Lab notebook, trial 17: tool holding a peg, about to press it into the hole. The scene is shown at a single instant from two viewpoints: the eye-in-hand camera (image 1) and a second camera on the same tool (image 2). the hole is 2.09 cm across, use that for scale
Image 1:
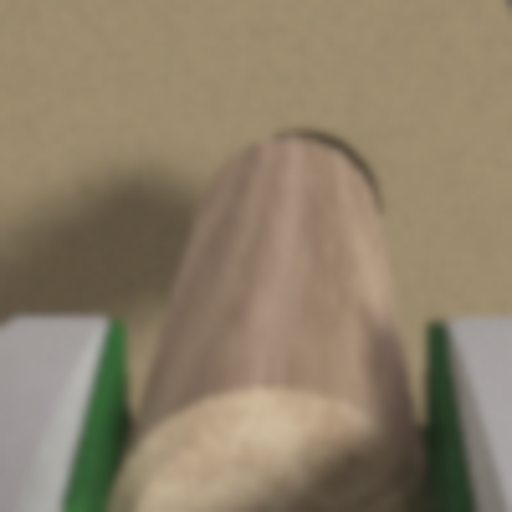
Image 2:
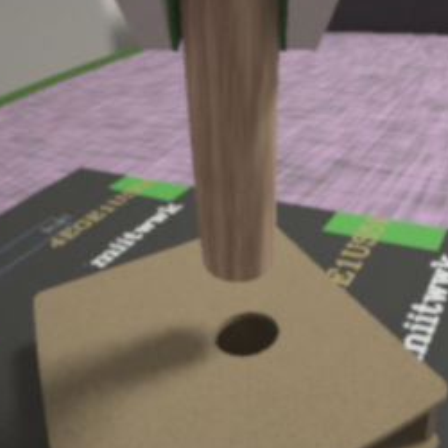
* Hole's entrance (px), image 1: (303, 207)
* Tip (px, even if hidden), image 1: (288, 221)
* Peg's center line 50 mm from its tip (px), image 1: (280, 373)
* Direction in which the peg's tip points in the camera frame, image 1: [0.00, -0.27, 0.96]
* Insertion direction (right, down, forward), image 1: [0.13, -0.08, 0.99]
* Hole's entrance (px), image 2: (246, 333)
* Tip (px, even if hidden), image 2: (238, 259)
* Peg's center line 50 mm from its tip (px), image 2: (232, 99)
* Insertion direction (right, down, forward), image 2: [0.11, 0.90, 0.43]
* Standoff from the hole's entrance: 28 mm
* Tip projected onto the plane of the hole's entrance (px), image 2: (253, 333)
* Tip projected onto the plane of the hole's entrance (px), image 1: (319, 208)

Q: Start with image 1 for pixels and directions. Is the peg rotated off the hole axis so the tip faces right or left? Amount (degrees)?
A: Left, 7.6°

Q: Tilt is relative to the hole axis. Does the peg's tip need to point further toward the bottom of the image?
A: Yes

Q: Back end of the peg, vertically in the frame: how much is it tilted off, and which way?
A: 10.7°, down

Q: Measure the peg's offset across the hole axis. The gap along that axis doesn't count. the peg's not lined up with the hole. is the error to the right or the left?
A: to the right

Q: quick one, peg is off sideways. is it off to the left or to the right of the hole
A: to the right
